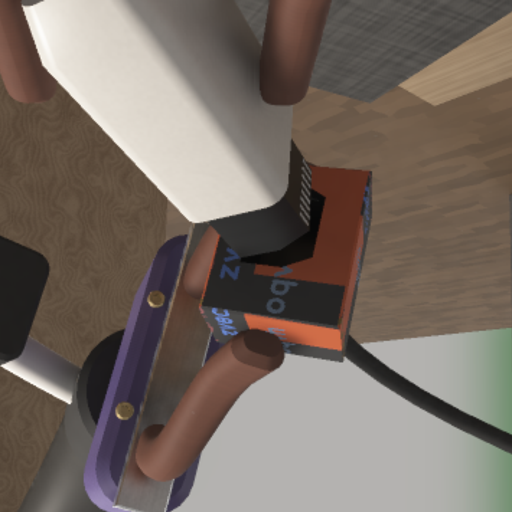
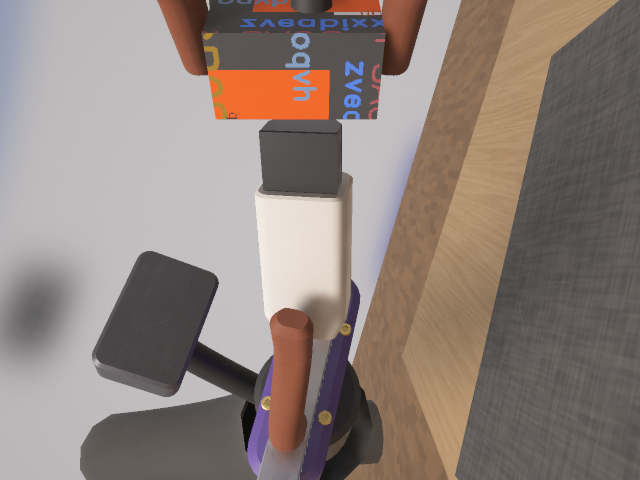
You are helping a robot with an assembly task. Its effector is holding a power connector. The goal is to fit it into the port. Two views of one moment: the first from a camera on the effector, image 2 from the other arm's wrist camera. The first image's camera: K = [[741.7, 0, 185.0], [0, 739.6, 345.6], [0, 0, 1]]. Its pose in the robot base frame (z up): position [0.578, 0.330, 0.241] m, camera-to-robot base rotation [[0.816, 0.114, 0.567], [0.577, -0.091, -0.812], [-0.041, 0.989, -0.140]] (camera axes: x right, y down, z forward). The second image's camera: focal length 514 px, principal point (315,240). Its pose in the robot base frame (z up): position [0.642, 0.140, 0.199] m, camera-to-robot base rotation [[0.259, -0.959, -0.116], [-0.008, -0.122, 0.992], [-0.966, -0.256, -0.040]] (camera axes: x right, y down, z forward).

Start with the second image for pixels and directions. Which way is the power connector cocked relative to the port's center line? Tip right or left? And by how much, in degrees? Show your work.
Tip at (303,123)
30 mm back along its center line: (307,250)
If it were straight, that would be at (305,227)
The difference has a component of 1.9 px right
At about 4.18 px/mm, that's 1.9 / 4.18 = 0.5 mm
Its rear end leans asin(0.5 / 30) = 1° that way, so its tip points left
So: left, 1°
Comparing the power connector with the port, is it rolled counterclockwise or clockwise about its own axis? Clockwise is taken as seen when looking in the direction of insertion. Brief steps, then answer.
Across its tip, its midline runs from (265,122) to (341,124)
Matched to the port, that would run from (264,124) to (341,122)
So it's rolled about 10° counterclockwise
So: counterclockwise
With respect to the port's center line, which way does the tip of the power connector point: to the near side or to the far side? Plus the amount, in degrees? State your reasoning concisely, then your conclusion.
Tip at (303,123)
30 mm back along its center line: (307,250)
If it were straight, that would be at (305,227)
The difference has a component of 27.6 px to the near side
At about 3.04 px/mm, that's 27.6 / 3.04 = 9.1 mm
Its rear end leans asin(9.1 / 30) = 18° that way, so its tip points to the far side
So: far side, 18°
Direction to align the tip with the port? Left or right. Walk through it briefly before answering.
Tip at (303,123), port at (311,89)
Gap along the axis ≈ 7.8 mm
Pushed straight in, it lands at (302,89)
Its miss has a component of 9.5 px left
Scale that way ≈ 5.19 px/mm
Offset = 9.5 / 5.19 = 1.8 mm
So: right
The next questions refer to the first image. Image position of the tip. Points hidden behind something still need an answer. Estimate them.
(277,208)
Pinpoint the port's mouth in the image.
(284,223)
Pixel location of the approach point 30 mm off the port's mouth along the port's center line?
(259,107)
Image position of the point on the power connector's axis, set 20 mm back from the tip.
(217,128)
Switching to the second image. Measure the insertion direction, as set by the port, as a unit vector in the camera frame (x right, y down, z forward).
[0.00, -0.69, -0.73]
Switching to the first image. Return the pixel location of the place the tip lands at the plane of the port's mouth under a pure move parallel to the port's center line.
(282,232)
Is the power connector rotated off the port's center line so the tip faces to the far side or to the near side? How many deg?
near side, 8°
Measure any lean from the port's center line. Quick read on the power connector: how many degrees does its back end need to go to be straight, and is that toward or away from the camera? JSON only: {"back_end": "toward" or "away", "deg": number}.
{"back_end": "toward", "deg": 8}
